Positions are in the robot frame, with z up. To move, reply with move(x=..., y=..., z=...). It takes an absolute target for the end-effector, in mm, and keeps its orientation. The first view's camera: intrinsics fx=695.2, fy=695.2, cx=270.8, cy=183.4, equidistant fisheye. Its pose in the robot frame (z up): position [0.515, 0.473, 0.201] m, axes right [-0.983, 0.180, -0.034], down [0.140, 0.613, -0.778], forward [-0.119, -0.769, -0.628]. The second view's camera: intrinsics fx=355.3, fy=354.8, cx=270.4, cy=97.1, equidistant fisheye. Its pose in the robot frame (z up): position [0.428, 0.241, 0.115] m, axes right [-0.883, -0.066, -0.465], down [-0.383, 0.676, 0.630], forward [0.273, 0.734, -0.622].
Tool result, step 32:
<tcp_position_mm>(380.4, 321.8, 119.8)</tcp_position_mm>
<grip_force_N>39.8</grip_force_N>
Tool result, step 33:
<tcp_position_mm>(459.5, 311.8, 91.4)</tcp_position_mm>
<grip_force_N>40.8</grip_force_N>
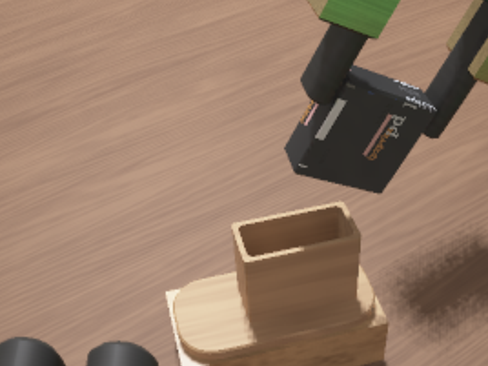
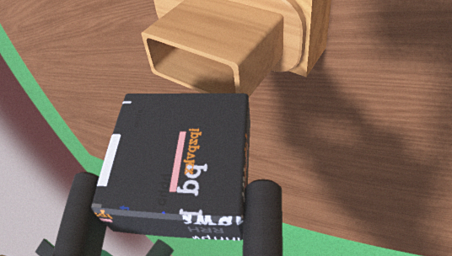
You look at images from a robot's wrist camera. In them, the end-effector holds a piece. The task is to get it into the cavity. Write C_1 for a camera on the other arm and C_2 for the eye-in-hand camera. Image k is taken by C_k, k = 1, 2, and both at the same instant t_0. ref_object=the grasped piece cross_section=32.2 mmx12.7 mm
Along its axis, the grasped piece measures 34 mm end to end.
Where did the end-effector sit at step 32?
(380.4, 321.8, 119.8)
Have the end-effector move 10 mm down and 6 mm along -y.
move(x=459.5, y=305.8, z=81.4)
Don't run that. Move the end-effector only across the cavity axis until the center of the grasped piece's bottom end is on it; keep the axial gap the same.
move(x=472.4, y=317.3, z=91.4)
